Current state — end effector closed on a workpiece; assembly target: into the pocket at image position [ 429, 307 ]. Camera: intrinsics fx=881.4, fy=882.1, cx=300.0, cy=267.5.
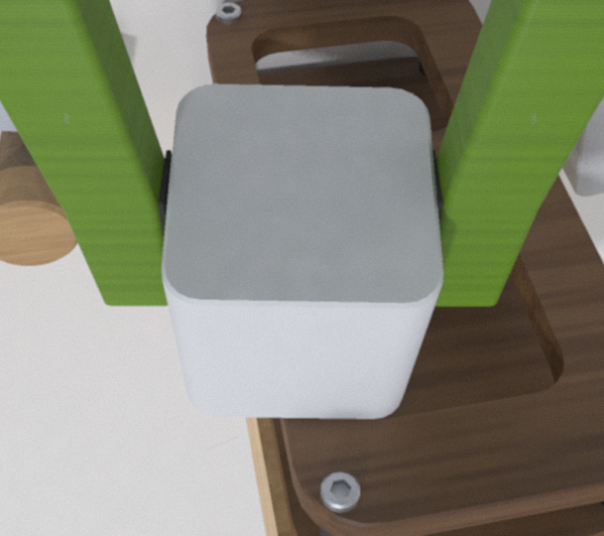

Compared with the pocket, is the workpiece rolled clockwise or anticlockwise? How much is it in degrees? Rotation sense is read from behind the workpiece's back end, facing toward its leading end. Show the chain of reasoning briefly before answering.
Across its leading end, its midline runs from (194, 318) to (395, 321)
Matched to the pocket, that would run from (195, 336) to (393, 304)
So it's rolled about 11° clockwise
Final answer: clockwise, 11°
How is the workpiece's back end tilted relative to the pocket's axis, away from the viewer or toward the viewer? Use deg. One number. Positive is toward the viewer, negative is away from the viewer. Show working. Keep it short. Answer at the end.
If it were straight, the workpiece would be seen about 34° from end-on
It's seen about 27° from end-on
Its back end leans 34 - 27 = 7° toward the viewer, so its leading end points away from the viewer
Final answer: 7
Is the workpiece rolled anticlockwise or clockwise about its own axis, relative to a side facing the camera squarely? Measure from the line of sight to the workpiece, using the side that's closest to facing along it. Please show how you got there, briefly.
Across its leading end, its midline runs from (194, 318) to (395, 321)
Square to the camera, that would run from (195, 314) to (396, 325)
So it's rolled about 3° anticlockwise
Final answer: anticlockwise
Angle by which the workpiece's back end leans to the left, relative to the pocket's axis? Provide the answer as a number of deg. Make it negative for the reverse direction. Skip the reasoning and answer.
-2
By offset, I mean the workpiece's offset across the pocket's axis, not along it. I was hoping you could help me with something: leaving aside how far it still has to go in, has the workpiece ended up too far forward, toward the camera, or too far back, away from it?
forward
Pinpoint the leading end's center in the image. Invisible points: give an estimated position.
(295, 320)
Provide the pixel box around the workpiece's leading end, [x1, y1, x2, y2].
[188, 233, 401, 417]
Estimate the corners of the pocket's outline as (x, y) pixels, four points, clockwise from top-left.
(298, 238), (499, 209), (577, 386), (344, 426)
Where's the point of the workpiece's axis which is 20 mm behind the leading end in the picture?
(299, 252)
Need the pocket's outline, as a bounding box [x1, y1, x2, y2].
[298, 209, 577, 426]
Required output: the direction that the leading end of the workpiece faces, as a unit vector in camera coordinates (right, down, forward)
[-0.03, 0.50, 0.87]
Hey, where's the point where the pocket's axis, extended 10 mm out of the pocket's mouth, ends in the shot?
(437, 269)
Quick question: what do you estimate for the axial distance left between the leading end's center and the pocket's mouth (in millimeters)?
2.4 mm
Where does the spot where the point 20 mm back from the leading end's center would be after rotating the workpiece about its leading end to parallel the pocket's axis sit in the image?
(296, 236)
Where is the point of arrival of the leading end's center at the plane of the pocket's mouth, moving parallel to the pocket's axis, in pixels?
(295, 328)
